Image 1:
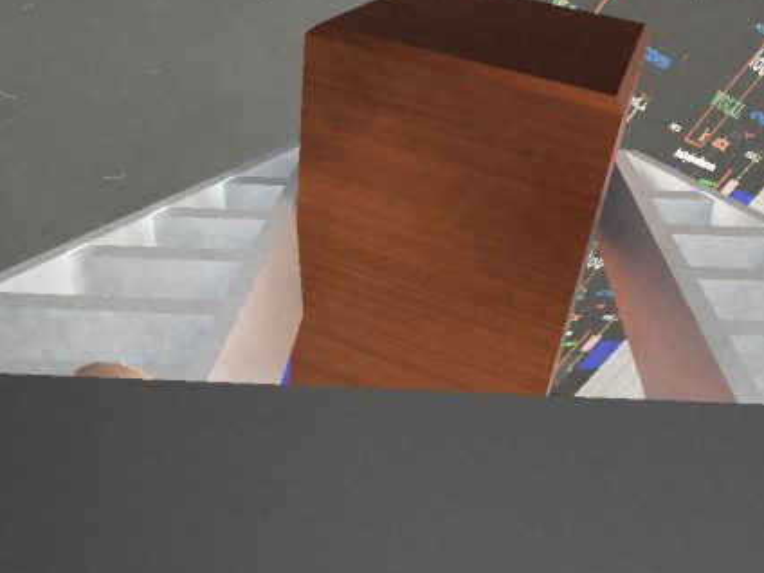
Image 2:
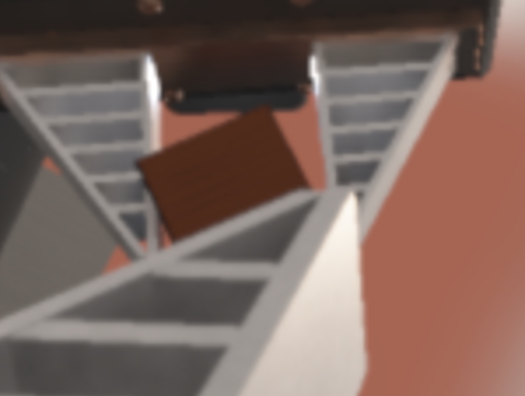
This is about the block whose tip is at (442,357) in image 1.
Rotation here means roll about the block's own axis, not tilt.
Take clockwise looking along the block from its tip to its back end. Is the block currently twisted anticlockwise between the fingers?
yes

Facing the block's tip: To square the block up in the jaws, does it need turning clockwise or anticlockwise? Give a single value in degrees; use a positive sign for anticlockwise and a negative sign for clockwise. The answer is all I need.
-19

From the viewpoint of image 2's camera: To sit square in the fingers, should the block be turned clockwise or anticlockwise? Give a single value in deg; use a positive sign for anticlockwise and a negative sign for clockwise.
-19

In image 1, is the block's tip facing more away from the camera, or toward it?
away

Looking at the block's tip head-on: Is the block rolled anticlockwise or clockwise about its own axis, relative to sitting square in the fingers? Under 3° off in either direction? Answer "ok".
anticlockwise
